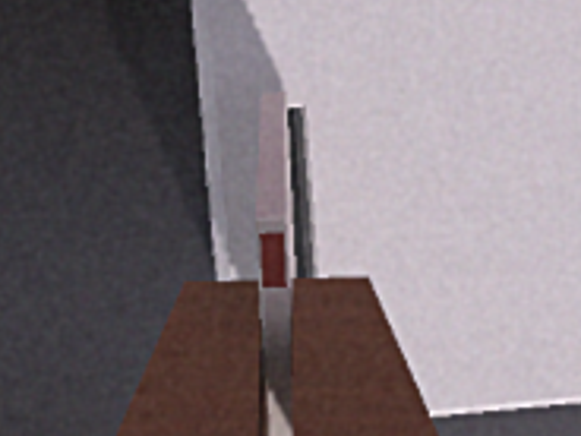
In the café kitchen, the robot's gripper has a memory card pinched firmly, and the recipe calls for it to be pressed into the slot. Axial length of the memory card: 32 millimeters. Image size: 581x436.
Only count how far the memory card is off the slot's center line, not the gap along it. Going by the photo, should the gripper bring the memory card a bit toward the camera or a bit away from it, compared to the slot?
A bit away from the camera, 2.1 mm.
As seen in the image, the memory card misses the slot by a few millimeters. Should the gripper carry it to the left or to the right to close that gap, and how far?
To the right, 1.1 mm
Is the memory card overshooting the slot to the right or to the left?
left
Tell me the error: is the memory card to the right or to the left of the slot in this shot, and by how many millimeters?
To the left, 1.1 millimeters
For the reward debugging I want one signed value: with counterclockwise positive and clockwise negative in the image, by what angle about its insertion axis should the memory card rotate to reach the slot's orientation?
2°
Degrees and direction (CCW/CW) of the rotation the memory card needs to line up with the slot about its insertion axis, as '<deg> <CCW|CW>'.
2 CCW
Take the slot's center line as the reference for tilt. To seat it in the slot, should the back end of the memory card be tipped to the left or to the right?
right
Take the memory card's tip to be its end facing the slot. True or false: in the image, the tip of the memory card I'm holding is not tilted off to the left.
True
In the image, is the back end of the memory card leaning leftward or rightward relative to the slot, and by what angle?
Leftward, 4°
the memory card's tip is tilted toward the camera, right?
no
